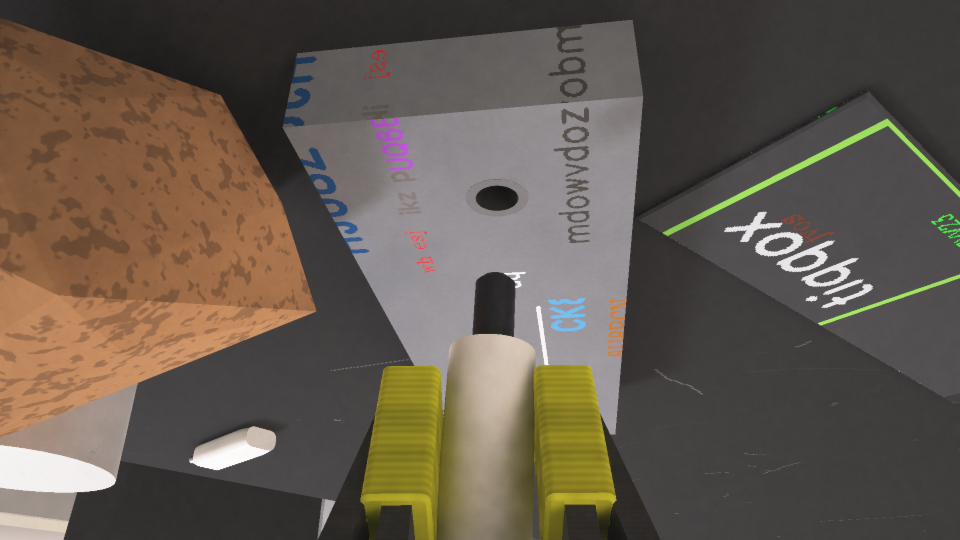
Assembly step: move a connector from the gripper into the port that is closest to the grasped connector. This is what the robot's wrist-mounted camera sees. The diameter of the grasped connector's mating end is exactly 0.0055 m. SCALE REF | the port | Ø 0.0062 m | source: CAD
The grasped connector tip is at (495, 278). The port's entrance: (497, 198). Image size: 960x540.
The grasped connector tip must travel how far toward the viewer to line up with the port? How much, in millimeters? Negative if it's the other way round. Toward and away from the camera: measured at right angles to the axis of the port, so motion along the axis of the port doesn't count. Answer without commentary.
+1
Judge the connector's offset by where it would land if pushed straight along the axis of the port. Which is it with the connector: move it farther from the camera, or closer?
Move it closer to the camera, 1 mm.
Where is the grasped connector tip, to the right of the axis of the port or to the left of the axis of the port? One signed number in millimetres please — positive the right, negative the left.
0
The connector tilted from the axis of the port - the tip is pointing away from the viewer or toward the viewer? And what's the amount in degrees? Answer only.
0.0°
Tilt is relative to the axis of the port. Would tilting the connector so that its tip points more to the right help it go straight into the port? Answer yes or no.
no
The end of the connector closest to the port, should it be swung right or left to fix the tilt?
It should be swung left.
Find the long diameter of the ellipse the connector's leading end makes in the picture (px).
28
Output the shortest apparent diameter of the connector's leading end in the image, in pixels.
14
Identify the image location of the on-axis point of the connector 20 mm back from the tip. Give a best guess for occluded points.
(488, 419)
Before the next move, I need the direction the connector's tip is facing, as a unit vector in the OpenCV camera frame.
[0.05, -0.86, 0.50]
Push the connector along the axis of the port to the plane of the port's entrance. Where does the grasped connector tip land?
(496, 203)
